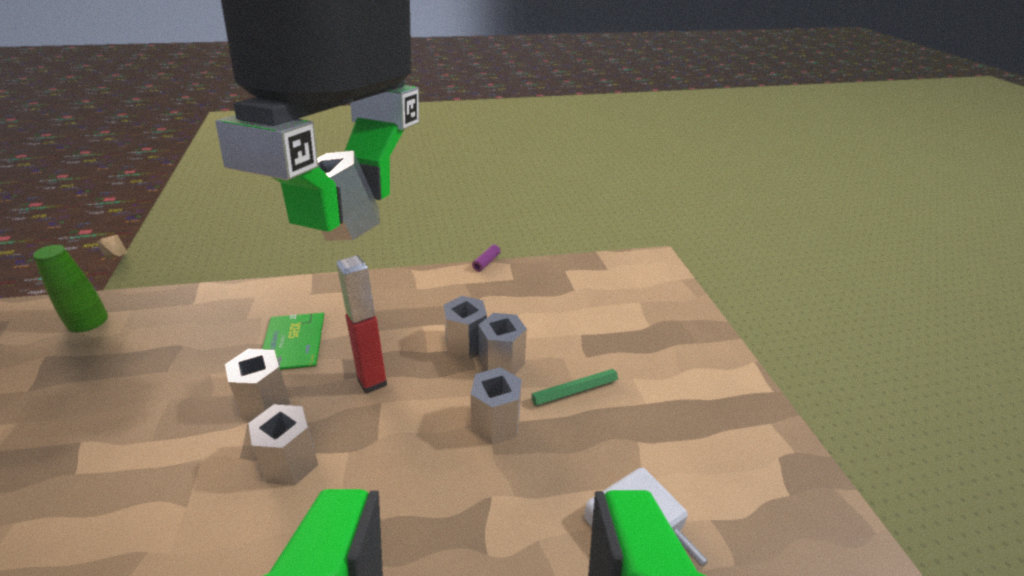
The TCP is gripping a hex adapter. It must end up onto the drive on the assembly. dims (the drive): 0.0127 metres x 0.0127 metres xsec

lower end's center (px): (353, 224)
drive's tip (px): (351, 261)
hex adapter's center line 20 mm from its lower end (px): (335, 187)
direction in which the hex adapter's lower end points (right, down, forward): [0.23, 0.76, 0.61]
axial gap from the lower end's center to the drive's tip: 29.4 mm
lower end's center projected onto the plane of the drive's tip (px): (362, 276)
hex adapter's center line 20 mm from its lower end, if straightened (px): (347, 185)
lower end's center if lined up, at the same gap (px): (342, 211)

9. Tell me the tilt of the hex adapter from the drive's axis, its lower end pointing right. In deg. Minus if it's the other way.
14.9

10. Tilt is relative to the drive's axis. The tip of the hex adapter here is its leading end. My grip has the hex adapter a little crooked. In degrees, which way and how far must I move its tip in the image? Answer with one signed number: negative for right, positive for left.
14.9°

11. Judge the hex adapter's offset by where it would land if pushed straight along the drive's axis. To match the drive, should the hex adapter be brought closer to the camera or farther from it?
Farther
